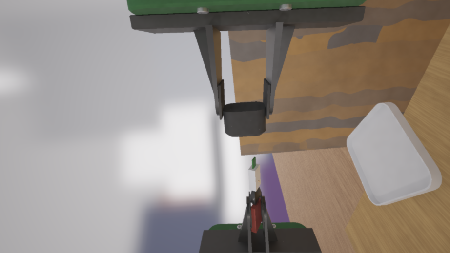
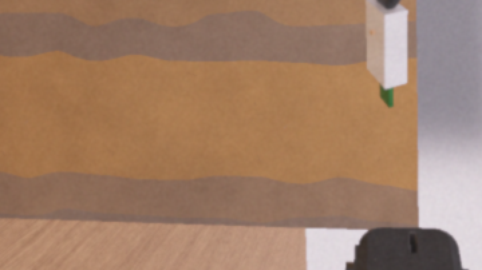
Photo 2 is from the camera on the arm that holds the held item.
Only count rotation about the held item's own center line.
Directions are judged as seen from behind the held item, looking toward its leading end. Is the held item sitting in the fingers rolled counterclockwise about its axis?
Yes
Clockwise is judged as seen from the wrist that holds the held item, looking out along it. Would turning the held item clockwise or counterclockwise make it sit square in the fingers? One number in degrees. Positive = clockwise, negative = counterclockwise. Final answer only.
26
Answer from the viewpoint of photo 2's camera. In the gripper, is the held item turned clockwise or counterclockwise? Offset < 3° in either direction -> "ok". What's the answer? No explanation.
Counterclockwise
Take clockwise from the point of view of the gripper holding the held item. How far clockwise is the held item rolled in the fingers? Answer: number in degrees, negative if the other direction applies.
-26
